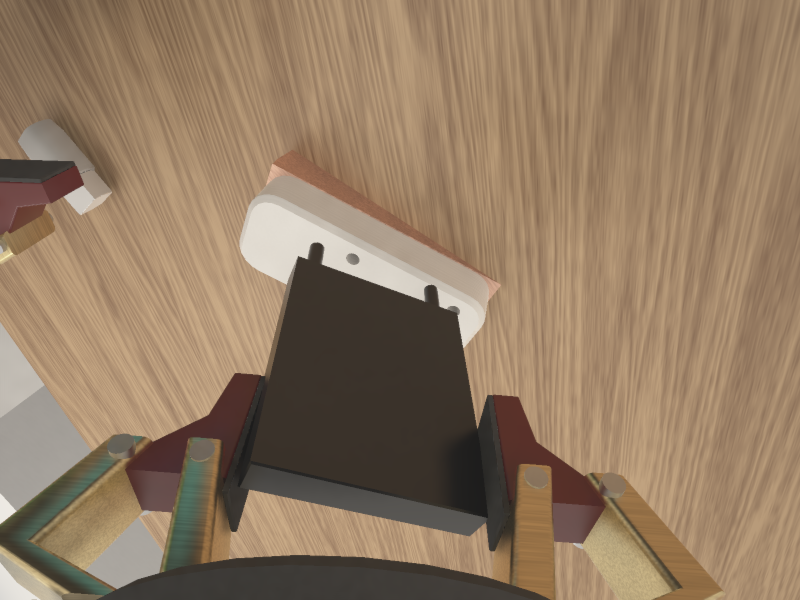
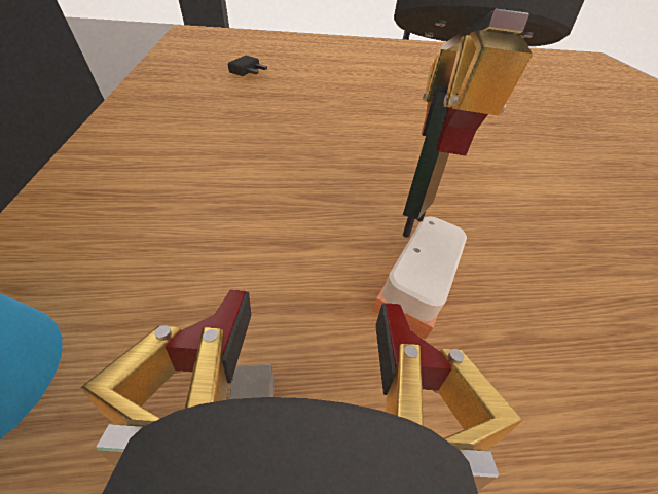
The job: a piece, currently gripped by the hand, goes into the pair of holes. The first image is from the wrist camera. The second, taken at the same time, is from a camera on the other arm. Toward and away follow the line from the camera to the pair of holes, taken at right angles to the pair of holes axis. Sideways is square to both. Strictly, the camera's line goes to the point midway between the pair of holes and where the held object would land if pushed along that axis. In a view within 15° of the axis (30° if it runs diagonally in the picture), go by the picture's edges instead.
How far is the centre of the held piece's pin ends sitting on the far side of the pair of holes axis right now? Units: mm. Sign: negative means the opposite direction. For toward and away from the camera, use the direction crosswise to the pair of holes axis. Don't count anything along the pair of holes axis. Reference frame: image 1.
-9.7
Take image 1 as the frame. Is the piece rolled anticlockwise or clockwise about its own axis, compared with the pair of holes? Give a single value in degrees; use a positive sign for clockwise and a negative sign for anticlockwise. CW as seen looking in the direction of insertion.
0.9
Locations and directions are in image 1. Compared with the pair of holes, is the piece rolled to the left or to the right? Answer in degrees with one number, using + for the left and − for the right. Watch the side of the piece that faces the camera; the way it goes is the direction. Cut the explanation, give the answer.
-0.9
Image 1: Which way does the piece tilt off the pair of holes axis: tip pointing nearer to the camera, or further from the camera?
further
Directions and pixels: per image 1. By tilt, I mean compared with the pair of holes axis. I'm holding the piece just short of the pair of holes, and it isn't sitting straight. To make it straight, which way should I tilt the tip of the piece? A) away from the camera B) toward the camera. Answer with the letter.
B
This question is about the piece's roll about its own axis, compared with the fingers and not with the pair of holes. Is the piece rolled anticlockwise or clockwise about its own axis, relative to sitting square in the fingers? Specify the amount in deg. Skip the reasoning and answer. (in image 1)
clockwise, 20.5 deg
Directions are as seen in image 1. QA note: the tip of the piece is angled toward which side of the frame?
Left
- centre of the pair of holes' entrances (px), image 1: (403, 285)
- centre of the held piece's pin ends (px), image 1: (375, 268)
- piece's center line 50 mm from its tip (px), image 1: (373, 388)
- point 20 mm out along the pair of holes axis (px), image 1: (389, 322)
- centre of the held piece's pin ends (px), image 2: (413, 228)
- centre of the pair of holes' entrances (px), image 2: (424, 235)
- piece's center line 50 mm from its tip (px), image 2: (437, 152)
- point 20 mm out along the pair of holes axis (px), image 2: (435, 212)
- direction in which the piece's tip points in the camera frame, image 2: [-0.17, 0.89, 0.43]
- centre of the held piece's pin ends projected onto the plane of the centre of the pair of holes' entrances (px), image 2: (408, 238)
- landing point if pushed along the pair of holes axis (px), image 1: (383, 252)
